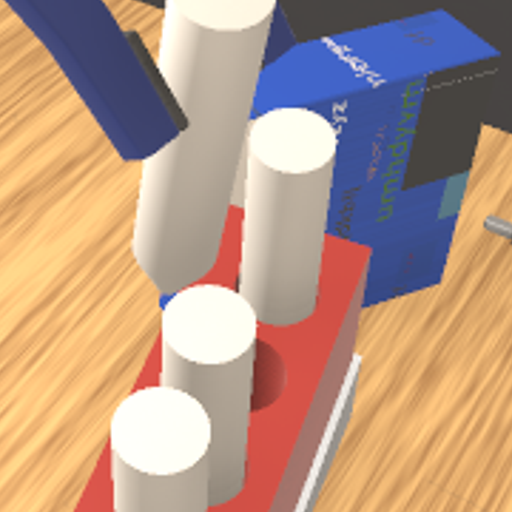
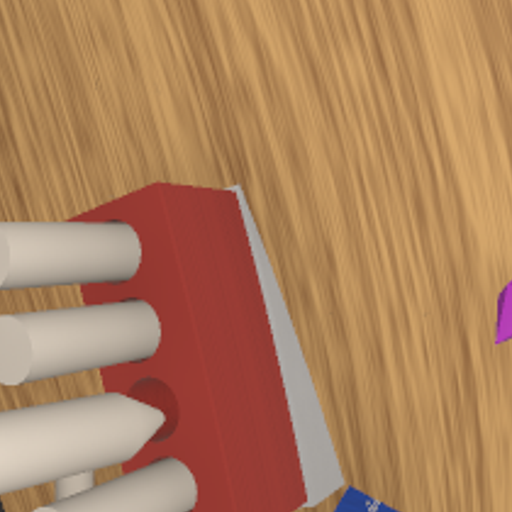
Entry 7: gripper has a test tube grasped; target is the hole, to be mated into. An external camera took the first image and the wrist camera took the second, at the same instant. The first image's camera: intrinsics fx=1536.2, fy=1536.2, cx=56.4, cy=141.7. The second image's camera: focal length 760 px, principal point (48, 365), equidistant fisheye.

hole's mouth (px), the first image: (242, 373)
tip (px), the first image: (167, 286)
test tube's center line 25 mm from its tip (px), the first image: (178, 229)
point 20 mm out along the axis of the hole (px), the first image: (245, 326)
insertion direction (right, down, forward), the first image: [0.05, 0.65, 0.75]
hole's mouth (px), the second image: (151, 409)
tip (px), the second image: (157, 417)
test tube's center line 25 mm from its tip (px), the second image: (95, 431)
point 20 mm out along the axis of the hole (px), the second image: (114, 421)
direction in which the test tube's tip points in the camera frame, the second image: [0.76, -0.10, 0.64]
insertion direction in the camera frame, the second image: [0.68, -0.13, 0.73]
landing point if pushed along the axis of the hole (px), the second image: (202, 403)
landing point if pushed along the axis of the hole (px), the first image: (167, 343)
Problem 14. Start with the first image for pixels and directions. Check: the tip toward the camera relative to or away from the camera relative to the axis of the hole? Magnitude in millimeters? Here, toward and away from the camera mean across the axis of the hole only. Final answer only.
7.3 mm away
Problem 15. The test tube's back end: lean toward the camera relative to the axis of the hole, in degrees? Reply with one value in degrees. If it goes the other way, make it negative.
4.7
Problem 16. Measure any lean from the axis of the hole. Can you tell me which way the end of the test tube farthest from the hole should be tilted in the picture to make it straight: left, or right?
Left
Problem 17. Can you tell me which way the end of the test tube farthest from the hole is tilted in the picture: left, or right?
Right
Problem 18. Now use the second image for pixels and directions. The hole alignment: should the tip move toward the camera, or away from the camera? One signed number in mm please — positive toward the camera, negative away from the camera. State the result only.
-19.6
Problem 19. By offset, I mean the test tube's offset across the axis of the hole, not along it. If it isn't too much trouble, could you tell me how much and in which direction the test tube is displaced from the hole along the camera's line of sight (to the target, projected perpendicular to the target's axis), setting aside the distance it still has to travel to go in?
19.6 mm toward the camera
